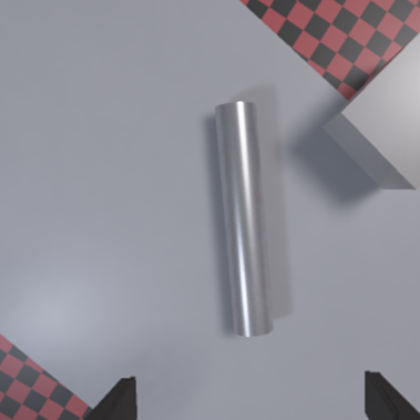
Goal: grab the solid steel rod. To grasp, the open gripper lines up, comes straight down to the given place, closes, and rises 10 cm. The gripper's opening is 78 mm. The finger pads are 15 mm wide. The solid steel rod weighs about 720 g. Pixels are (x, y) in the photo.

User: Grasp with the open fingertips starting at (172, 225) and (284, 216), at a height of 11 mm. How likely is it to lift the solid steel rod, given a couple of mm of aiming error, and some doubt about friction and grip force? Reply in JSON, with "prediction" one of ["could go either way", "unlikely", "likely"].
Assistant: {"prediction": "likely"}
